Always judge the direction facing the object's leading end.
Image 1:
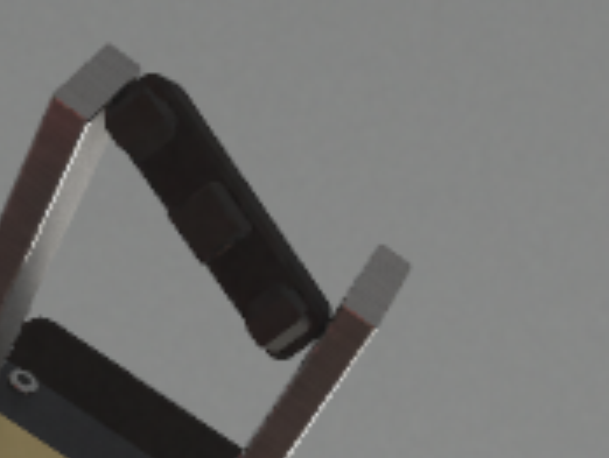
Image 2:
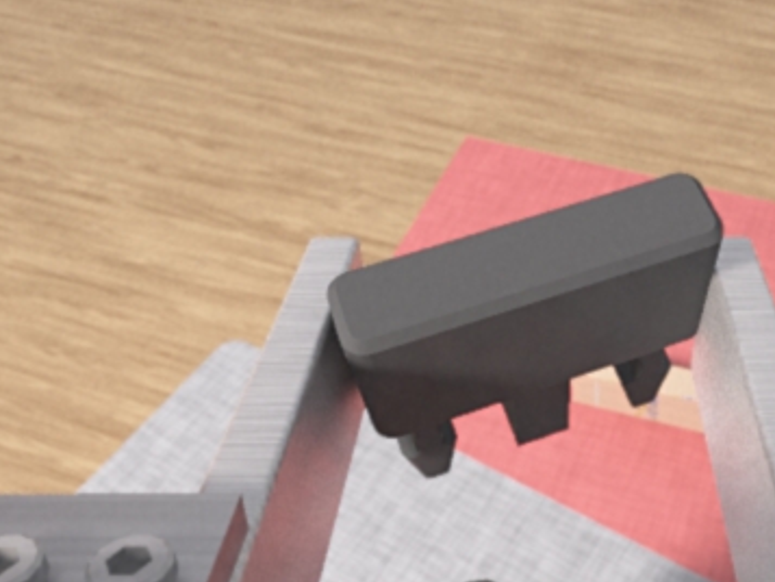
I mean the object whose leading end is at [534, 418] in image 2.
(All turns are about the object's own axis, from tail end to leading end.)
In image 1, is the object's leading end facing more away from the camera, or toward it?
Toward
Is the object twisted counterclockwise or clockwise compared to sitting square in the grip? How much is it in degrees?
Clockwise, 20°
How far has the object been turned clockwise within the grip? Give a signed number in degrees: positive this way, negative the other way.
20
